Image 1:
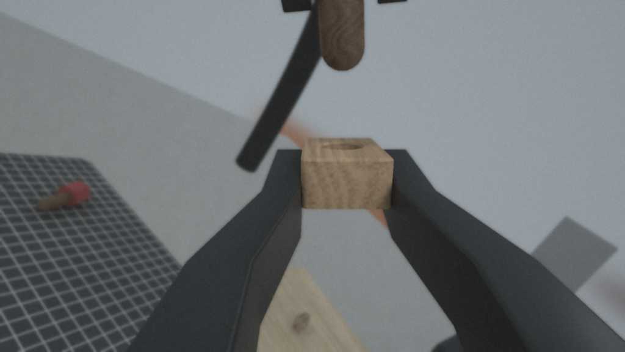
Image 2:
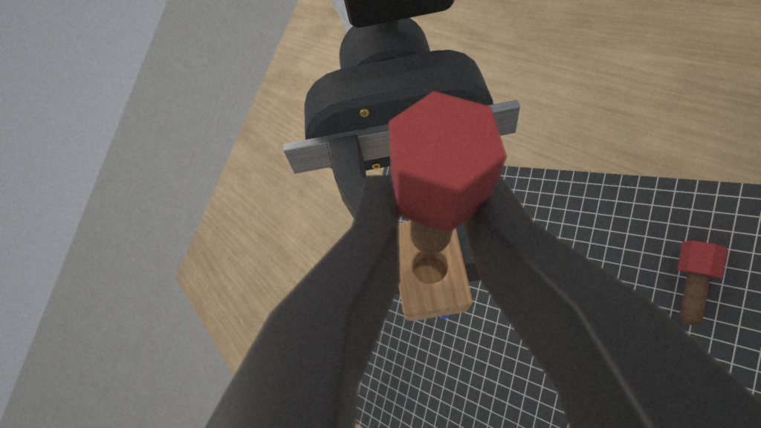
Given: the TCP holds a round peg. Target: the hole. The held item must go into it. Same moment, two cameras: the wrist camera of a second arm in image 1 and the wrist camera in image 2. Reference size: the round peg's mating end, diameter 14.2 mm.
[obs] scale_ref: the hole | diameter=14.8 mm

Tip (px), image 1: [343, 70]
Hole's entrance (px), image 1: [341, 145]
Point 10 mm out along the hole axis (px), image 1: [342, 117]
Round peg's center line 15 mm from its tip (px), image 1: [341, 20]
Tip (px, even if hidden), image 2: [429, 240]
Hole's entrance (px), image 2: [430, 265]
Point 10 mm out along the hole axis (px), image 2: [430, 259]
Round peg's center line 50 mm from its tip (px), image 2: [441, 167]
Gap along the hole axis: 25.3 mm
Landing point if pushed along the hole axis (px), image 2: [429, 258]
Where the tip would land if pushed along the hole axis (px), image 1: [341, 147]
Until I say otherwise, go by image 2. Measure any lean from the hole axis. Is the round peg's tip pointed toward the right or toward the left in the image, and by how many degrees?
Toward the left, 3°
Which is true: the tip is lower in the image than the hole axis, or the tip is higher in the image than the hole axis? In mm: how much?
Higher, 3.1 mm
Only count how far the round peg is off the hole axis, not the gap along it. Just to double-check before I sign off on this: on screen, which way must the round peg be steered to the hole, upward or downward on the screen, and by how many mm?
Downward, 3.1 mm
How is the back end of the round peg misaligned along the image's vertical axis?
Tilted up
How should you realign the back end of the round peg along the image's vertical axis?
Tilt it down
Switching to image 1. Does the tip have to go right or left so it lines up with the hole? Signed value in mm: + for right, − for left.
0.0
